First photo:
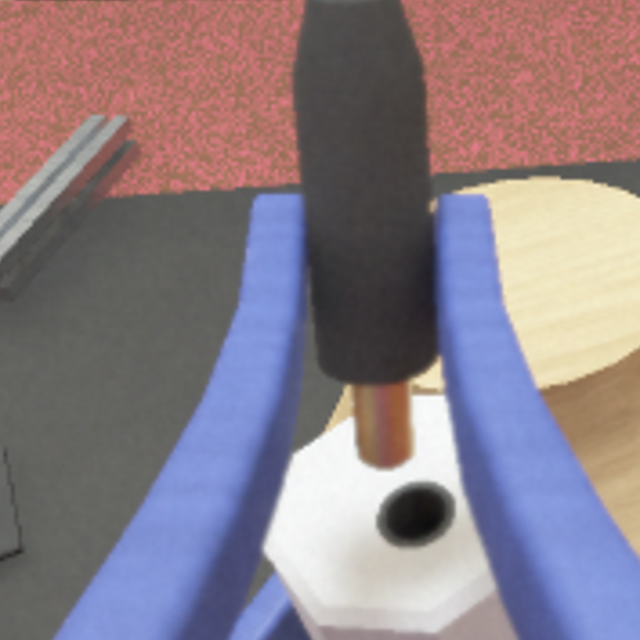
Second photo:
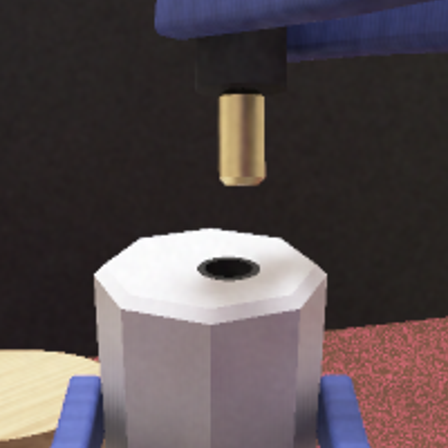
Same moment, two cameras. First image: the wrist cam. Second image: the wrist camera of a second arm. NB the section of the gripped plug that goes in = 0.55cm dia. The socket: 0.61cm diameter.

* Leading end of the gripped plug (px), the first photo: (386, 459)
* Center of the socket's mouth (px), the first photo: (416, 514)
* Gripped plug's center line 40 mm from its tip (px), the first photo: (355, 40)
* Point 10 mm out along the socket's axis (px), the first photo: (389, 449)
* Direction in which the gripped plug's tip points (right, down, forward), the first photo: [0.06, 0.92, 0.40]
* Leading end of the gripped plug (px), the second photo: (242, 185)
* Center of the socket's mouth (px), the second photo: (228, 268)
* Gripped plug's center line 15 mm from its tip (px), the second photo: (240, 55)
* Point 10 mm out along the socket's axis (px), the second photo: (229, 192)
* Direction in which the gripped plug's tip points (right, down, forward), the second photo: [0.01, 0.99, 0.13]
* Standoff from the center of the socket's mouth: 0.0114 m
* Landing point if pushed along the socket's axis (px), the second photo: (240, 273)
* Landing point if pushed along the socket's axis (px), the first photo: (418, 533)

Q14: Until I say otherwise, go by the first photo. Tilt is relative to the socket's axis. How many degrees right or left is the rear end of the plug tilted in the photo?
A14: 16° right.

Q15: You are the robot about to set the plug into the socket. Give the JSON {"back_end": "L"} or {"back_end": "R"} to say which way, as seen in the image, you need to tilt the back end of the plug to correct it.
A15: {"back_end": "L"}

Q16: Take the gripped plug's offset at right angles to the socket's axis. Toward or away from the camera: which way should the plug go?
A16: Away from the camera

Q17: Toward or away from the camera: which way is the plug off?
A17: Toward the camera

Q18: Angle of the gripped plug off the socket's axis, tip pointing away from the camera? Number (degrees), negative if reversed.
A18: -13

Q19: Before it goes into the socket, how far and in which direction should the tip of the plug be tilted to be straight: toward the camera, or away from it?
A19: 13° away from the camera

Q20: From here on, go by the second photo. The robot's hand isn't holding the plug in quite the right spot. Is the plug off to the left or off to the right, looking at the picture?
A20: It's off to the right.

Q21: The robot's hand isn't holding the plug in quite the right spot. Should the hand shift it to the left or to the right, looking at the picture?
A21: It should shift it to the left.
